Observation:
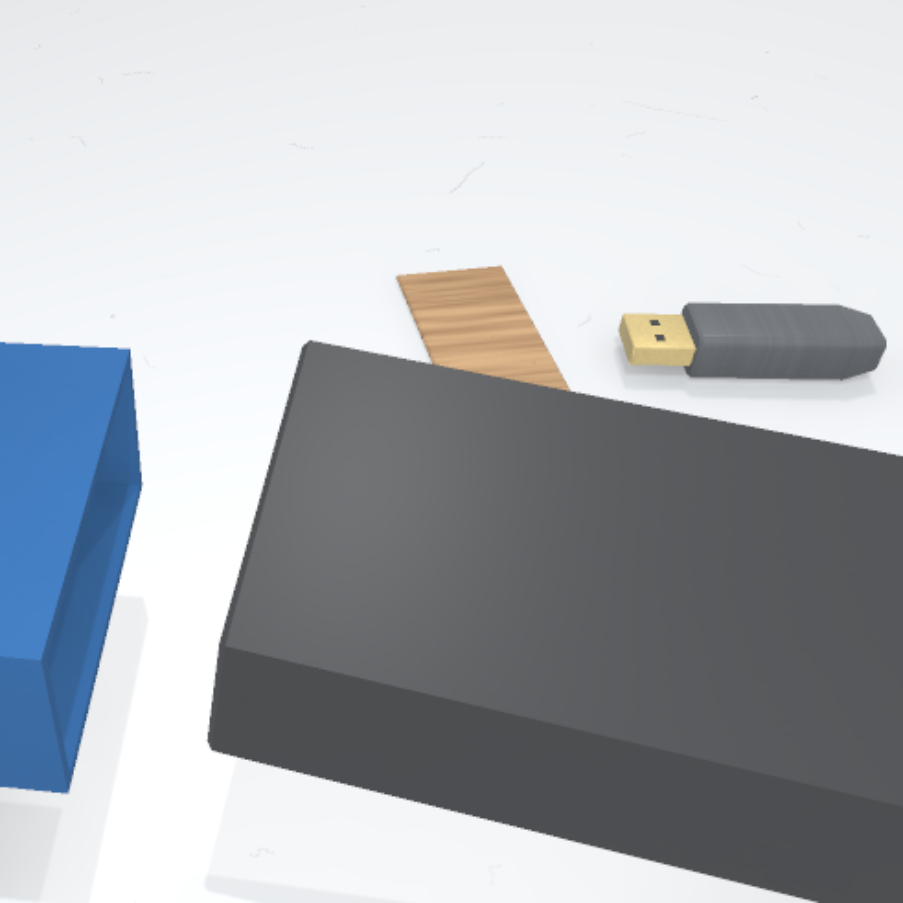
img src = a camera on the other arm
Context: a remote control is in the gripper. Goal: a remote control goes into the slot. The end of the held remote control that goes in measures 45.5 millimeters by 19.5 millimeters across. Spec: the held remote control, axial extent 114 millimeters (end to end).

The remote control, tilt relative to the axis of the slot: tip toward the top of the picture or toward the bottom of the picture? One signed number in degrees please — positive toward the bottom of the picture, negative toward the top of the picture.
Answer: -8
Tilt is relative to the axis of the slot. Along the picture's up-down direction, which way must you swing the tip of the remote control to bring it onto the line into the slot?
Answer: Downward
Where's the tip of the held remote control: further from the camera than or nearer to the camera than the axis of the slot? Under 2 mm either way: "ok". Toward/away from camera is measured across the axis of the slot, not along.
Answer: Nearer
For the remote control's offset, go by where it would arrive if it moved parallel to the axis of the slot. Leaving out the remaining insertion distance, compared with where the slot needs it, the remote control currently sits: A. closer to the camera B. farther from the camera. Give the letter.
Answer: A
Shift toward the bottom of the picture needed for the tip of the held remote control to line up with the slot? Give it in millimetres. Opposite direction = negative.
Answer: 4
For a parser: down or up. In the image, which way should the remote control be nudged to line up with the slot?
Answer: down
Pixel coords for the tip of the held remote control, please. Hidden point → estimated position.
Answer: x=257, y=532
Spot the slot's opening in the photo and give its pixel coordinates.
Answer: x=101, y=555
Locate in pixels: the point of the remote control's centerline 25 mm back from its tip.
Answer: x=481, y=581
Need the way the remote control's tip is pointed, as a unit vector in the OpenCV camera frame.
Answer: [-0.97, -0.21, 0.14]
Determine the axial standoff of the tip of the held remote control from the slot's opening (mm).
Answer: 18
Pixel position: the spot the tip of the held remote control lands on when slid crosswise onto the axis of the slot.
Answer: x=256, y=567
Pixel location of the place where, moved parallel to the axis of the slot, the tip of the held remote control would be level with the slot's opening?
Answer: x=98, y=520
